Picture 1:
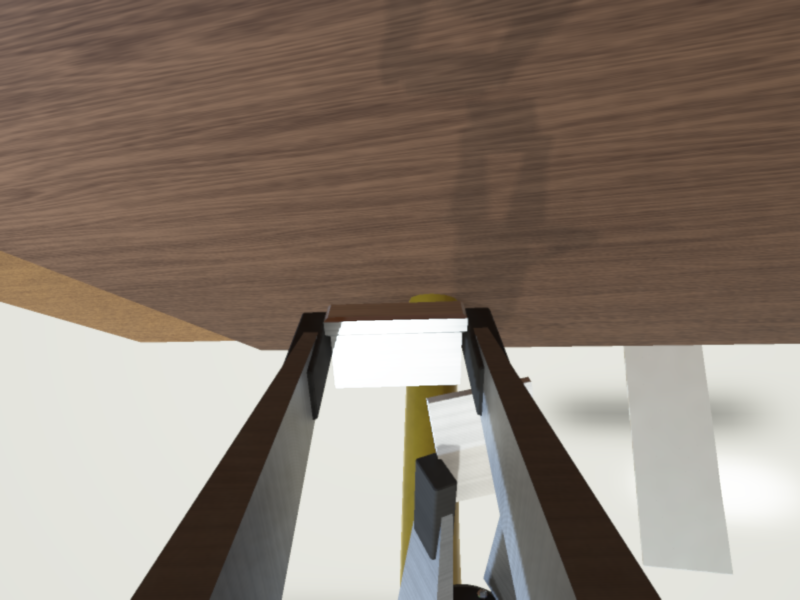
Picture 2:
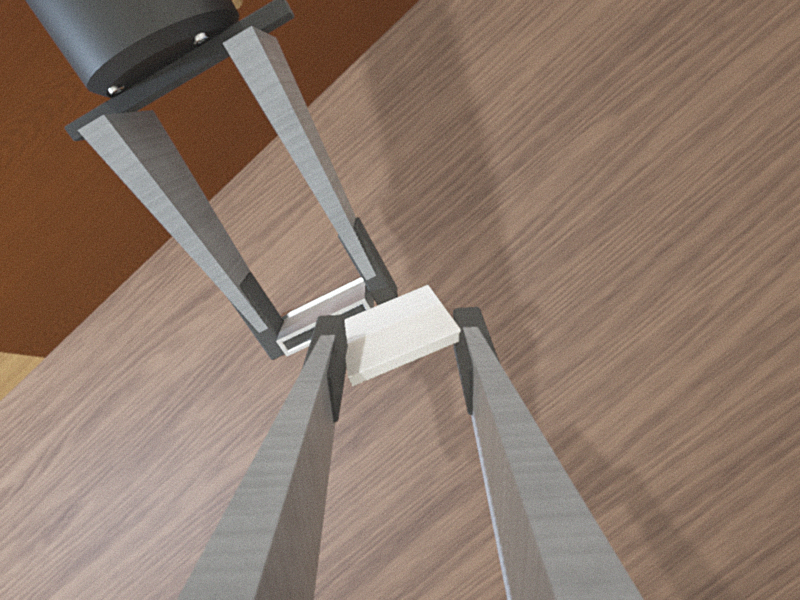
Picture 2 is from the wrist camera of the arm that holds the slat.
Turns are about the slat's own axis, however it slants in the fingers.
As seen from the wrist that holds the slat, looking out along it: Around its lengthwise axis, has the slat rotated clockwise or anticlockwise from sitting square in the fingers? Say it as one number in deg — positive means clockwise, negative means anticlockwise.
-17.6
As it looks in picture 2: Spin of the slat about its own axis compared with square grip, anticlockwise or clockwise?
Anticlockwise
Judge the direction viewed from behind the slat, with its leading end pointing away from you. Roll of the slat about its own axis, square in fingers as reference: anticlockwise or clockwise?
Anticlockwise
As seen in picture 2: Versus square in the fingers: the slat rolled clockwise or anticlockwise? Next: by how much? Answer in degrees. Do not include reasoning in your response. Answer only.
Anticlockwise, 17.6°
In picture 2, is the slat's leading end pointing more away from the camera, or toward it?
Away
